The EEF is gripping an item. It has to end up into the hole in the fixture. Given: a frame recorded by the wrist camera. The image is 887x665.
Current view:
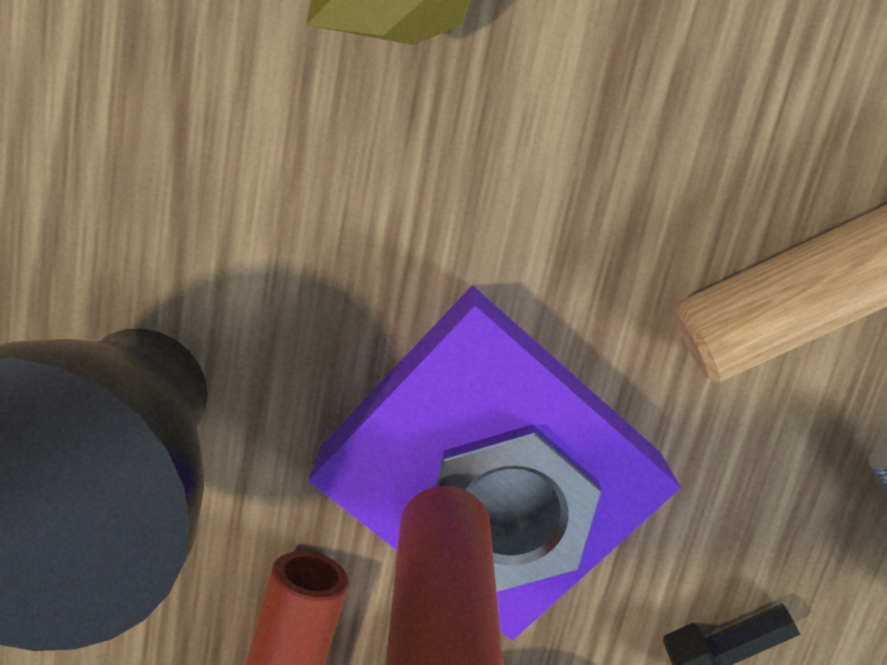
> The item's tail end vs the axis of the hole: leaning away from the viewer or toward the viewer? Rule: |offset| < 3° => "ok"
ok
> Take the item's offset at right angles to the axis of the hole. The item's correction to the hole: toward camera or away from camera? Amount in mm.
Away from camera, 2.4 mm.
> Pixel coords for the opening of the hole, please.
(512, 516)
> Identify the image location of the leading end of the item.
(444, 526)
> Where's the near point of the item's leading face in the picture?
(441, 486)
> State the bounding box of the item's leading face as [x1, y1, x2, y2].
[400, 486, 489, 565]
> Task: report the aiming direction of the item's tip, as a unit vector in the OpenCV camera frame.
[0.00, -0.29, 0.96]
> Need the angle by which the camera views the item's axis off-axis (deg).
30°
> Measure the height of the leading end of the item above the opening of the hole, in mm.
6.4 mm
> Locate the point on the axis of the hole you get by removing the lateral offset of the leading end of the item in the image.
(514, 530)
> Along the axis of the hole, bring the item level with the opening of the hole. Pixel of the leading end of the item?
(444, 512)
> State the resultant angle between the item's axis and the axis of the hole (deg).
0°
